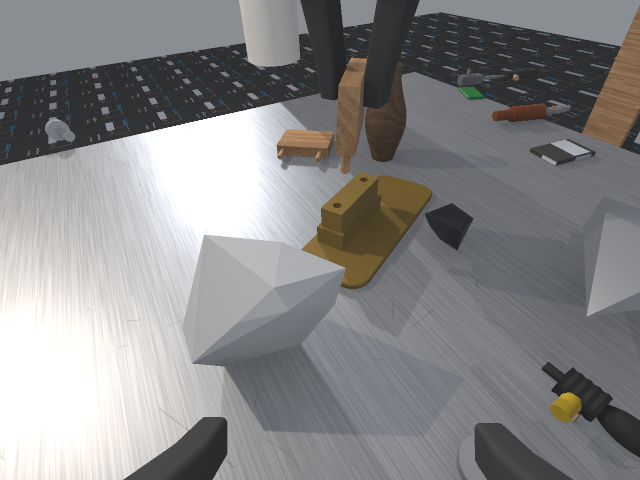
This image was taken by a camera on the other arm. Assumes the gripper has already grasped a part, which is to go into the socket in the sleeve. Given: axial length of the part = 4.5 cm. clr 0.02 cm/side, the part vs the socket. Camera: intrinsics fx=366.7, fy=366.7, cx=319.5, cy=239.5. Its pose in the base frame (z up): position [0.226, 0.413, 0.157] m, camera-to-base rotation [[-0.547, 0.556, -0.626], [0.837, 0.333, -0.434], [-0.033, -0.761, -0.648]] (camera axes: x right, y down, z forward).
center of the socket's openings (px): [351, 191]
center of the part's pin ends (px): [348, 157]
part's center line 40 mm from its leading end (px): [354, 82]
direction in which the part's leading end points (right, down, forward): [-0.02, 0.76, 0.65]
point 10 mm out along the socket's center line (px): [351, 177]
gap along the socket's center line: 24.6 mm
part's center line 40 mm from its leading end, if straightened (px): [350, 82]
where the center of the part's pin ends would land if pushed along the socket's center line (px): [348, 194]

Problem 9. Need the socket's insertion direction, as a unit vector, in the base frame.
[0.00, 0.00, -1.00]

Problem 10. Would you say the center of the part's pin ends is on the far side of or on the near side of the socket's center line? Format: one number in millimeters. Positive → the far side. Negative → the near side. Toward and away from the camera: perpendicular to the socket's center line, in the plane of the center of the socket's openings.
-3.4

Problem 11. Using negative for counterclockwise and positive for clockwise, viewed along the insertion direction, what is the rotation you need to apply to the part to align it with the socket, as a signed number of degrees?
+23°

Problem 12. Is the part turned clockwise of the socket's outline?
No.

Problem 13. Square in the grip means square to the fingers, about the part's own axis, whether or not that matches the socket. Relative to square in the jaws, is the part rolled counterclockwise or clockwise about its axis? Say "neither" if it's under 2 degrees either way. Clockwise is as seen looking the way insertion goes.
counterclockwise

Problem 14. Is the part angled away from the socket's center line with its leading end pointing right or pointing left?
left

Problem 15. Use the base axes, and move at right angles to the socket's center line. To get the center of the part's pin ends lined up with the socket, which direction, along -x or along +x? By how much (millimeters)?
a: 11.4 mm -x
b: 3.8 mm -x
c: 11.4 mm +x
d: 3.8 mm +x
b

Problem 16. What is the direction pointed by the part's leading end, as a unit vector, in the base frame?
[0.03, -0.04, -1.00]

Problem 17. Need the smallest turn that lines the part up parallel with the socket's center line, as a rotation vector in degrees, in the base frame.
[2, 2, 0]
